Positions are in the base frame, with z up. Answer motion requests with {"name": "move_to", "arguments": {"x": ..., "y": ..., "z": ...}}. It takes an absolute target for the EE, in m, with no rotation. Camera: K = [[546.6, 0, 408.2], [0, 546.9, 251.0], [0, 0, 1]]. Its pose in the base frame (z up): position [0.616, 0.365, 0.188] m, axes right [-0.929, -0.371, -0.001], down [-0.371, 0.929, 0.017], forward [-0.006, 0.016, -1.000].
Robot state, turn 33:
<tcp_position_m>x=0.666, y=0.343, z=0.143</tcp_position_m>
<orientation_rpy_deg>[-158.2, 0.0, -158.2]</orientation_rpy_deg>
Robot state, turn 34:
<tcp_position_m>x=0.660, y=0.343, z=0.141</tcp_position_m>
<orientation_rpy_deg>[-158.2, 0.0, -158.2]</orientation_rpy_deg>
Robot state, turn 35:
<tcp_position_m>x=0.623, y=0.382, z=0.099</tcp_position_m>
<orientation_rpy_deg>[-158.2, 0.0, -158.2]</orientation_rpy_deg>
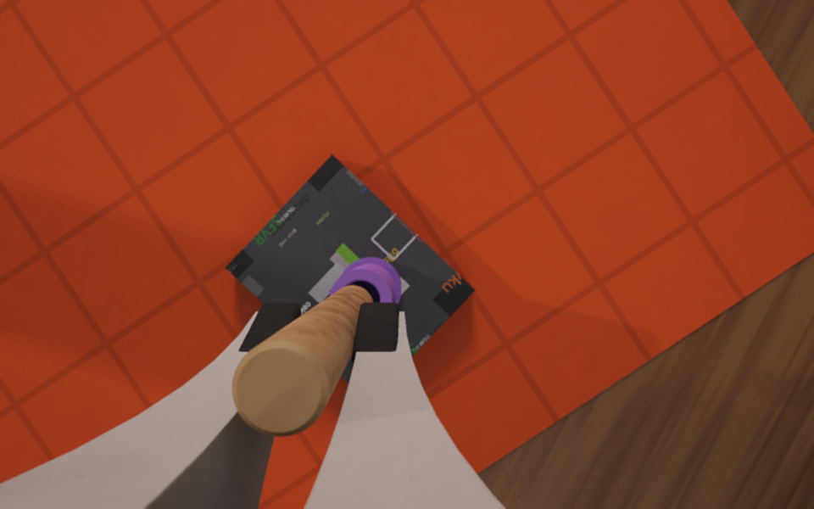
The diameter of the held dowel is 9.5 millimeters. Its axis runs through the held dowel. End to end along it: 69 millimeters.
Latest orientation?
[-158.2, 0.0, -158.2]
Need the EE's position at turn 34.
x=0.660, y=0.343, z=0.141
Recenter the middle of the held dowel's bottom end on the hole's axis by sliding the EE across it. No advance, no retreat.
{"name": "move_to", "arguments": {"x": 0.623, "y": 0.383, "z": 0.099}}
